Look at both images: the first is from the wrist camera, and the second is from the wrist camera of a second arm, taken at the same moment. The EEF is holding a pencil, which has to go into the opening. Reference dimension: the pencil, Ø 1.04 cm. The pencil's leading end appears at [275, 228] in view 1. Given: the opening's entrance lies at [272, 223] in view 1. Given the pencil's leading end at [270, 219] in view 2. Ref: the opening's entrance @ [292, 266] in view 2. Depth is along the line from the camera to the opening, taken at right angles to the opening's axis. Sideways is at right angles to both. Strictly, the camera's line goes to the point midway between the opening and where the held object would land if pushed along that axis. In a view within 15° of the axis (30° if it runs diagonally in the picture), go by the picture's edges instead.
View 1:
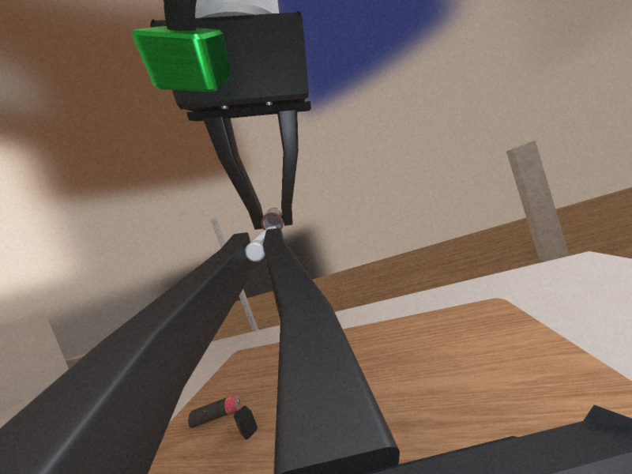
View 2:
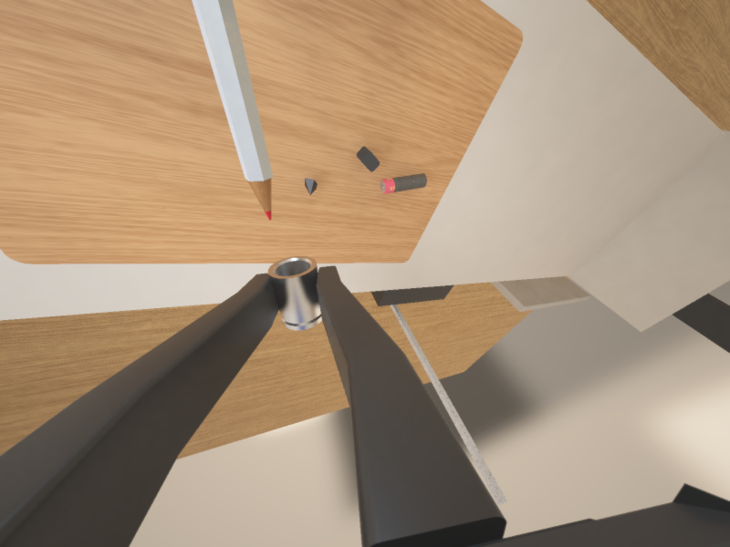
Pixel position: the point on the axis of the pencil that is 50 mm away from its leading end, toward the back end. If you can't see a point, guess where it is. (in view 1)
[266, 239]
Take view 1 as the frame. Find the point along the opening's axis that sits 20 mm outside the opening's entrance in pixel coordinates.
[270, 228]
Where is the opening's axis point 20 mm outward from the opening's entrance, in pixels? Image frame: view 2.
[283, 226]
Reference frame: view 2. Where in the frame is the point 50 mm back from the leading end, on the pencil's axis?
[229, 64]
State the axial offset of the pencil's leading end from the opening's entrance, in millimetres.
23 mm
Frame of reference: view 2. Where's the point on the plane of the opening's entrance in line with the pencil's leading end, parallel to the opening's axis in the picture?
[282, 267]
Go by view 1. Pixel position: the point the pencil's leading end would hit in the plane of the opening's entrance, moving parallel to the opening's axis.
[277, 222]
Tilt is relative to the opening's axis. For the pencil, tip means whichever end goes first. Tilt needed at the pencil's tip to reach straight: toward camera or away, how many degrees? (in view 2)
Toward, 8°
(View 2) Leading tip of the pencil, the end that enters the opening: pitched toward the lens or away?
Away
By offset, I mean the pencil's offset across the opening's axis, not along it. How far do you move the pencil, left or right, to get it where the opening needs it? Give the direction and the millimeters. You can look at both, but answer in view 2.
5 mm right
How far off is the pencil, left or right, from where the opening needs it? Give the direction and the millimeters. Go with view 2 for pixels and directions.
5 mm left
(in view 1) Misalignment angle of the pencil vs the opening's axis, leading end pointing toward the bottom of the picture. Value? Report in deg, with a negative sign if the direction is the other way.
7
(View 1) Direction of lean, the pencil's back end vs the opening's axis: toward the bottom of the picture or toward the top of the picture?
Up
